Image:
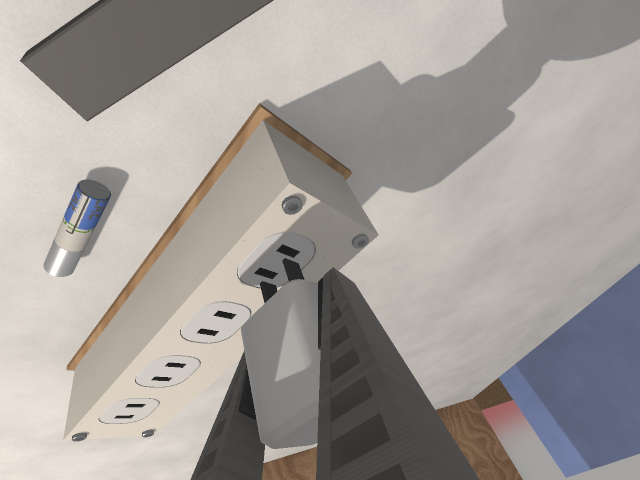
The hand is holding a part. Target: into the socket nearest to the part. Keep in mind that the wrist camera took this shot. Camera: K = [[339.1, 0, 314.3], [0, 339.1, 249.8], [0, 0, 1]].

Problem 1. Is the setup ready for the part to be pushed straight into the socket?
Yes. It's lined up and straight, so guide it straight in.
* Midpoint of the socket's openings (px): (277, 262)
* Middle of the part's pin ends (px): (278, 272)
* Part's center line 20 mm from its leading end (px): (293, 321)
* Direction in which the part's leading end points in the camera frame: [-0.29, -0.71, 0.64]
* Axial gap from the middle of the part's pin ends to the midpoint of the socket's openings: 4.8 mm
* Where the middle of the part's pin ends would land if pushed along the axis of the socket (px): (275, 262)
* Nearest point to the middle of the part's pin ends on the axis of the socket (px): (280, 272)
